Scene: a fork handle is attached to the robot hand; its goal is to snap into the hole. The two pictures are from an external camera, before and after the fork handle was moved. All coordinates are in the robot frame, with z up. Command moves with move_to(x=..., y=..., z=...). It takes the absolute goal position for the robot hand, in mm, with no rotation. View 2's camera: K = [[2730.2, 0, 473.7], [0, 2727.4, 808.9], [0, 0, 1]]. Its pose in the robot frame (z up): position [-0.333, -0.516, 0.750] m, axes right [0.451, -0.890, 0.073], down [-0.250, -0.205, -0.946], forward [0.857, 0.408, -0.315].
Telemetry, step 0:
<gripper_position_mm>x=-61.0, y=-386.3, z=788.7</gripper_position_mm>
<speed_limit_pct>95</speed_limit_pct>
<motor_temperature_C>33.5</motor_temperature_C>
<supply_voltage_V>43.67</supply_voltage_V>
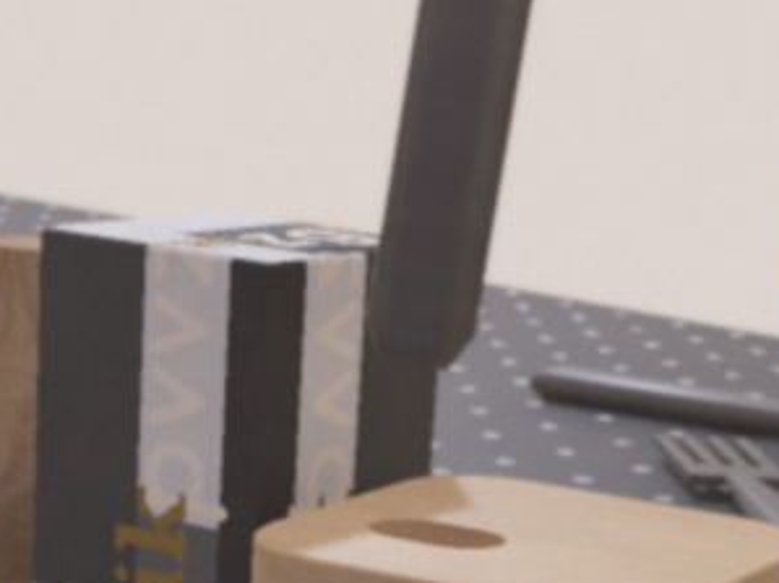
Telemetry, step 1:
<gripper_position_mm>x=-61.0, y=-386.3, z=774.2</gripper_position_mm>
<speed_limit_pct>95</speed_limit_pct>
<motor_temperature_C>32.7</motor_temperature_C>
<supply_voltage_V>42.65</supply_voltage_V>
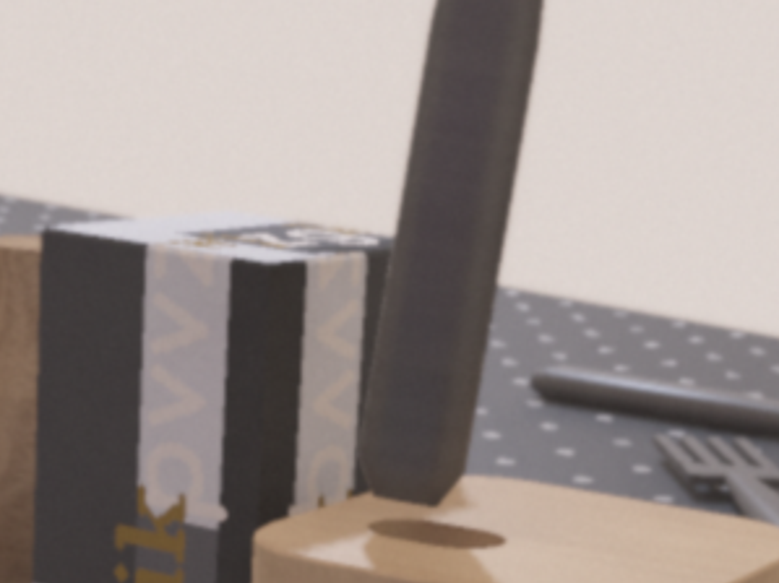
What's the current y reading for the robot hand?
-386.3 mm
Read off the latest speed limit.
95%
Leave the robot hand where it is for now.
move_to(x=-61.0, y=-386.3, z=774.2)
